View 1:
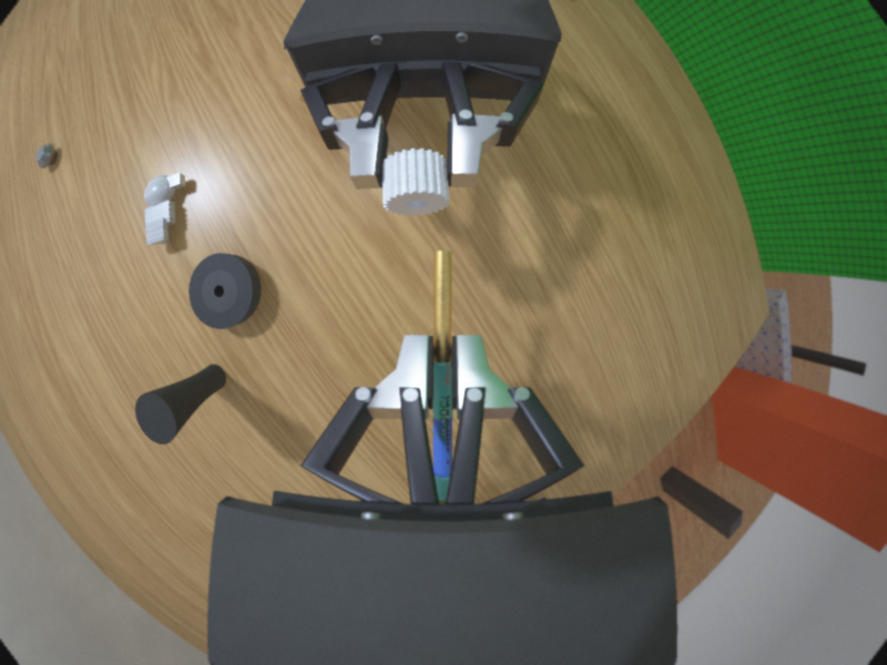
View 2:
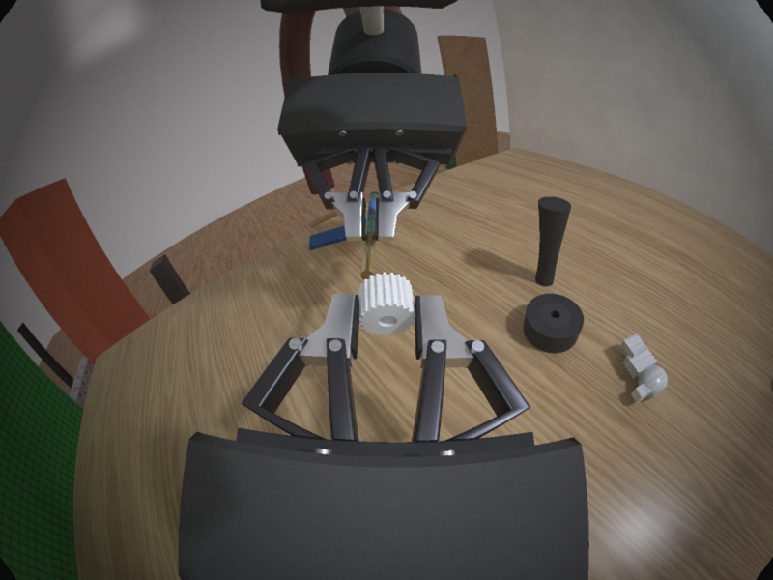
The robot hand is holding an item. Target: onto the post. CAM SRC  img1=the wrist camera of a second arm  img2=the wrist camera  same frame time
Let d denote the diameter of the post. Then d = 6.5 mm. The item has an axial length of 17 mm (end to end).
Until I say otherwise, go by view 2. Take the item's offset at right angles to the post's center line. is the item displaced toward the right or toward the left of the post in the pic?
toward the right
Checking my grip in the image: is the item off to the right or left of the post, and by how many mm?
Right, 8.9 mm
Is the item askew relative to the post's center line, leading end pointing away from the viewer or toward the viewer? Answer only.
toward
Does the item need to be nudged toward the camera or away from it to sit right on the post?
Away from it
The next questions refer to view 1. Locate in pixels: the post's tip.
(442, 251)
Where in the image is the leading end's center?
(416, 204)
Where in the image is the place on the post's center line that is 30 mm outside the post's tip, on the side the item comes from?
(442, 173)
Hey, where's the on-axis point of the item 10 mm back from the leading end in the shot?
(415, 179)
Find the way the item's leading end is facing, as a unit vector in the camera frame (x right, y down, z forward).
[0.07, 1.00, 0.00]
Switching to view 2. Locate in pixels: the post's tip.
(367, 275)
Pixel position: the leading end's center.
(385, 290)
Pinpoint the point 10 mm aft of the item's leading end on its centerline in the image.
(386, 308)
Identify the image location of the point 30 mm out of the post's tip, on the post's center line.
(363, 319)
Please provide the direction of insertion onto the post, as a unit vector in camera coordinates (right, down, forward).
[0.00, -0.64, 0.76]
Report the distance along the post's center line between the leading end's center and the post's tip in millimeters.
16.7 mm
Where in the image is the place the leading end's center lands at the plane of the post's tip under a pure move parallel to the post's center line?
(385, 268)
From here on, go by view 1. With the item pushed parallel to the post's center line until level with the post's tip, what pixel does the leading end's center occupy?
(416, 250)
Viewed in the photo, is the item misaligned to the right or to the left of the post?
Left
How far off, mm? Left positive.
9.3 mm
